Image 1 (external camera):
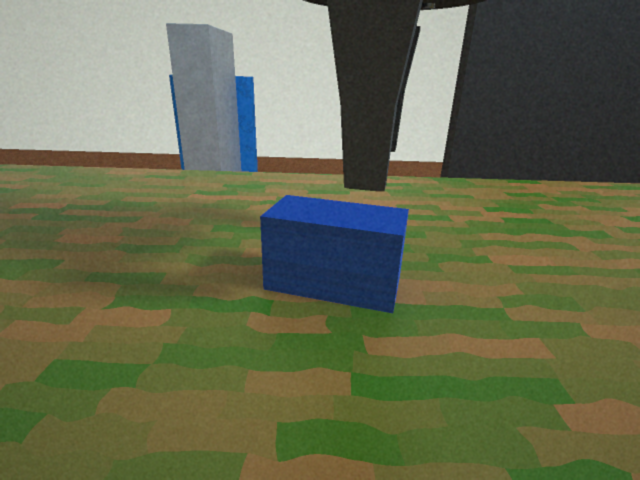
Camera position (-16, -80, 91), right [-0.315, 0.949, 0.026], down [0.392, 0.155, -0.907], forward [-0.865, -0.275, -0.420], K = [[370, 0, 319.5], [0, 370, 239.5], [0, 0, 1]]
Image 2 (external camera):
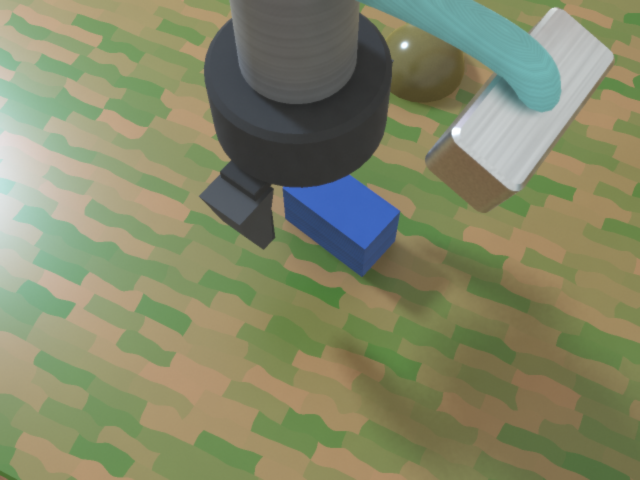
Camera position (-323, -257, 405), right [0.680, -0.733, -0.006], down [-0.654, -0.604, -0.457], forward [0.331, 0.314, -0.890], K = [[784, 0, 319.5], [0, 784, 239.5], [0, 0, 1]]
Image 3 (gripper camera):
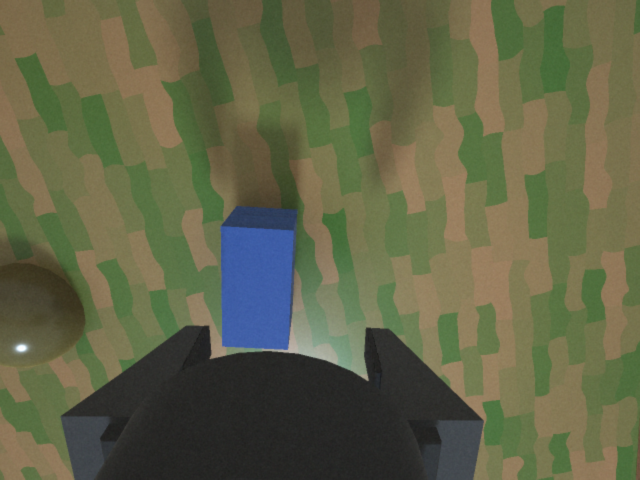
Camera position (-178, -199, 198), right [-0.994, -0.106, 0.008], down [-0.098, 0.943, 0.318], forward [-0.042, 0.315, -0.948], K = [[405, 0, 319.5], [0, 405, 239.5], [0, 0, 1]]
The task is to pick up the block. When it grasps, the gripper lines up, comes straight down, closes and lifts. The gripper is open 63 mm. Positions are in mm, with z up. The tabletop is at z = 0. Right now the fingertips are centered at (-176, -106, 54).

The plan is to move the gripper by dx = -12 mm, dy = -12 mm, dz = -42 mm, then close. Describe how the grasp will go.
A finger hits the block on the way in.

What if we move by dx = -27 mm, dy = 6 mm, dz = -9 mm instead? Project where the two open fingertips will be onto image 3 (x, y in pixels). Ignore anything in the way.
(277, 344) and (421, 346)

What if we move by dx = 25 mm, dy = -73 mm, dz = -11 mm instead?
(154, 148) and (323, 152)
